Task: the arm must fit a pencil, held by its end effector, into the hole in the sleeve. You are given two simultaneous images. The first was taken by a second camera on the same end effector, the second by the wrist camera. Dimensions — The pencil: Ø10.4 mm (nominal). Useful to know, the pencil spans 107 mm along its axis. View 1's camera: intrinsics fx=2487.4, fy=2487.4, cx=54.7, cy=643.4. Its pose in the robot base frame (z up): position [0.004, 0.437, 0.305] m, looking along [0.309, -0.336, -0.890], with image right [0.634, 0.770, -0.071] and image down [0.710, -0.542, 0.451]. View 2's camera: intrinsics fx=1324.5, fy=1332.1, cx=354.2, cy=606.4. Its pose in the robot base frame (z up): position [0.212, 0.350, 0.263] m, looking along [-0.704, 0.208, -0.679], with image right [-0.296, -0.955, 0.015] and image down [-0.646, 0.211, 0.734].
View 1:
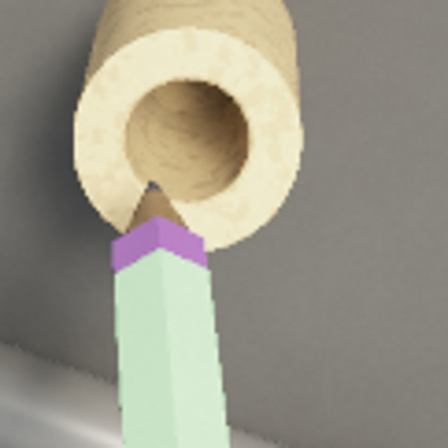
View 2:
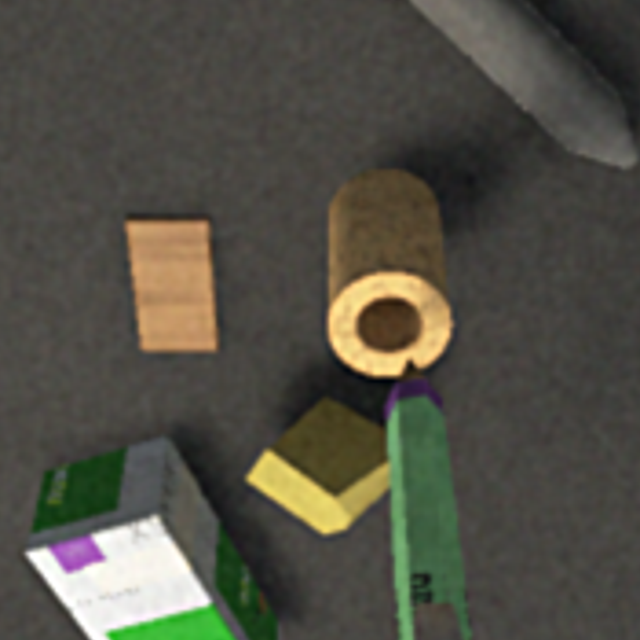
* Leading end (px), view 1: (152, 185)
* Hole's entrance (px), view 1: (186, 142)
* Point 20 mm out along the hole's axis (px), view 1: (182, 196)
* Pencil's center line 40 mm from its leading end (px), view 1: (169, 380)
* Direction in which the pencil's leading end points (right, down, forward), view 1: [-0.01, -0.60, 0.80]
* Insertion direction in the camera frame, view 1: [0.07, -0.45, 0.89]
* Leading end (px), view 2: (409, 360)
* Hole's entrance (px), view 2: (389, 326)
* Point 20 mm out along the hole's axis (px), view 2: (393, 388)
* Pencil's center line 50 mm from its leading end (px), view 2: (422, 496)
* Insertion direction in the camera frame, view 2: [-0.01, -0.73, 0.68]
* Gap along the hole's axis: 11.4 mm
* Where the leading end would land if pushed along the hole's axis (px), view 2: (407, 325)
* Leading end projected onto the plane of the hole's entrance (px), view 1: (156, 154)
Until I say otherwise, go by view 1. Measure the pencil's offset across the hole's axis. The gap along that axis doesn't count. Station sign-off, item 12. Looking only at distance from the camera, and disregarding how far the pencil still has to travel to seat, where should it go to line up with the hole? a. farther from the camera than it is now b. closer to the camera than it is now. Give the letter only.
b
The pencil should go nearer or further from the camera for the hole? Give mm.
Nearer, 1.7 mm.
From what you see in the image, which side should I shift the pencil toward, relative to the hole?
The right
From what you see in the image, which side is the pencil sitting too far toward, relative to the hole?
The left
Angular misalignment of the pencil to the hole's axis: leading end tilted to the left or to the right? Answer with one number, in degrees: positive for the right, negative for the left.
-5.2
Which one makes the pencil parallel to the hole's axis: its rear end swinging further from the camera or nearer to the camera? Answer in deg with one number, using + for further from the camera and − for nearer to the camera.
-9.3
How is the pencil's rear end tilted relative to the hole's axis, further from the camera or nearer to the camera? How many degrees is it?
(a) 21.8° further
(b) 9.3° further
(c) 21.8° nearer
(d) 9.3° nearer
b
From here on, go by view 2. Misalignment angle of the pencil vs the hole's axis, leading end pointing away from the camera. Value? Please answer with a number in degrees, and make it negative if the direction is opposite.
10.7
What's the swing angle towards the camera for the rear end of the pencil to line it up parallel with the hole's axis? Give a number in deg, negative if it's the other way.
-10.7
